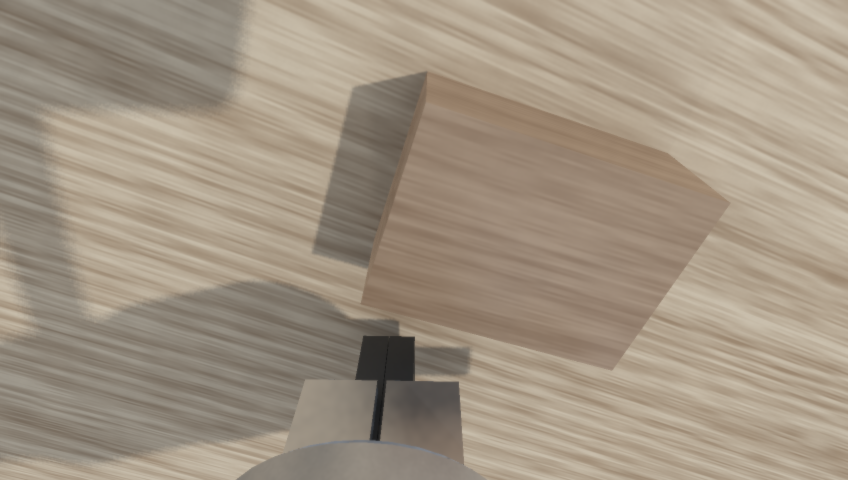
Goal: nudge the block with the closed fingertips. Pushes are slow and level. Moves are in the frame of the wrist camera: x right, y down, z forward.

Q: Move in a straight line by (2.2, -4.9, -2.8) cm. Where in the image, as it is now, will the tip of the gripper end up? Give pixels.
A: (477, 167)

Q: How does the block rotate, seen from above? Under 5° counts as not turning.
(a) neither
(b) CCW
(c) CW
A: c
